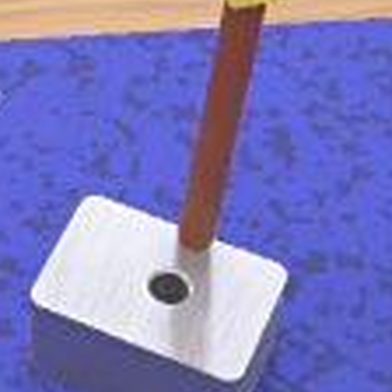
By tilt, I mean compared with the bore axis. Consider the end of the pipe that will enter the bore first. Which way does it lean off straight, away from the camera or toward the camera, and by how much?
Toward the camera, 1.7°

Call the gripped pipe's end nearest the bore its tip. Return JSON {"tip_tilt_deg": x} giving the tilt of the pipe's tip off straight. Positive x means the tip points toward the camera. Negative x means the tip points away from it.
{"tip_tilt_deg": 1.7}

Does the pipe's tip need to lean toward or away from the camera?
It needs to lean away from the camera.

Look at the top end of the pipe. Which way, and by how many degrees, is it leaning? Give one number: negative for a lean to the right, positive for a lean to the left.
-3.0°

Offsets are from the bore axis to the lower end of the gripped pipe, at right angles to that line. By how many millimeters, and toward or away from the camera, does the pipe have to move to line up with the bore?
14.6 mm toward the camera.

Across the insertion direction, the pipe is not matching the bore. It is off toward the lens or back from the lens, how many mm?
Back from the lens, 14.6 mm.

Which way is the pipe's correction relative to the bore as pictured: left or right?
Left

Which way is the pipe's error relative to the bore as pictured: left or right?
Right
